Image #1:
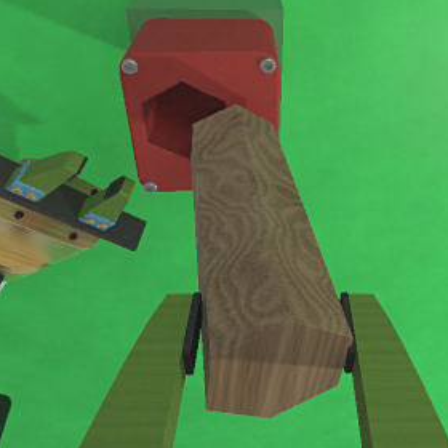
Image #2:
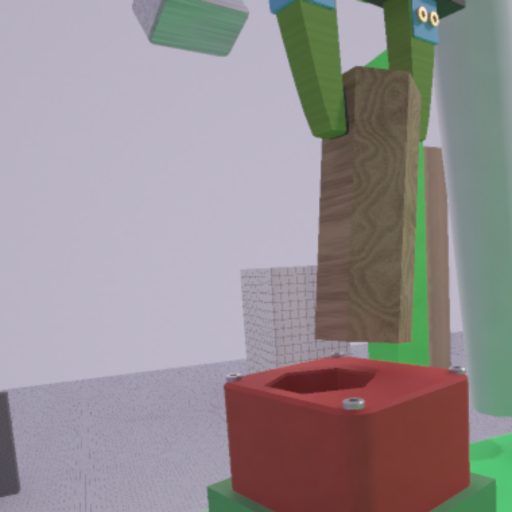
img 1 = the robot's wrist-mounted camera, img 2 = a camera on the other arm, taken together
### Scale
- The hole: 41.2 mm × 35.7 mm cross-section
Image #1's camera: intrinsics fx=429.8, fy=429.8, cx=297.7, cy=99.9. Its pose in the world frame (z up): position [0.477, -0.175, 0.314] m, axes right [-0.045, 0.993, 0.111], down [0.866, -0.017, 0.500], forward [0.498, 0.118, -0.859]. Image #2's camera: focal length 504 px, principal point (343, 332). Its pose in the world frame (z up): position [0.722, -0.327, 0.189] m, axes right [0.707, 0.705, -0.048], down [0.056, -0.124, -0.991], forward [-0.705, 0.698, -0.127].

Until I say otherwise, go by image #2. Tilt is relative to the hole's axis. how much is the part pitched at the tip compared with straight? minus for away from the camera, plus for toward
+6°
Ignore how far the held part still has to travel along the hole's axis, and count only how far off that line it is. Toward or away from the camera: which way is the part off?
Away from the camera
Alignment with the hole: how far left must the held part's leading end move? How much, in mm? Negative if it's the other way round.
16.8
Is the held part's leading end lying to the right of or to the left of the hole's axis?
Right
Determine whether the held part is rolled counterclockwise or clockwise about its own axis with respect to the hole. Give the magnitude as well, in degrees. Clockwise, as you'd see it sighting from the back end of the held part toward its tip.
Clockwise, 6 degrees
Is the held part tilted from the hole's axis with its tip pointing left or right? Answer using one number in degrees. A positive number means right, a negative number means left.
-5
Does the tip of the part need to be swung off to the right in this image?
Yes.
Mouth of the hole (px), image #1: (185, 123)
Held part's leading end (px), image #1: (232, 143)
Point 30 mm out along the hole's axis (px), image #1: (176, 166)
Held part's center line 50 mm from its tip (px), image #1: (249, 227)
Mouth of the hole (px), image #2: (321, 379)
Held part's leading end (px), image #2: (363, 340)
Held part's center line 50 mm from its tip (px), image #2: (368, 214)
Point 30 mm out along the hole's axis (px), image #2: (317, 299)
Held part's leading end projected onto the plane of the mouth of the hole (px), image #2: (364, 370)
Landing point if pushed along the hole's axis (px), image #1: (232, 127)
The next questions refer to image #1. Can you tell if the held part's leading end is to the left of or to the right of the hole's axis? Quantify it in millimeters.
Right, 21.0 mm
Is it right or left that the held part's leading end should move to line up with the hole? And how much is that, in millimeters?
Left, 21.0 mm
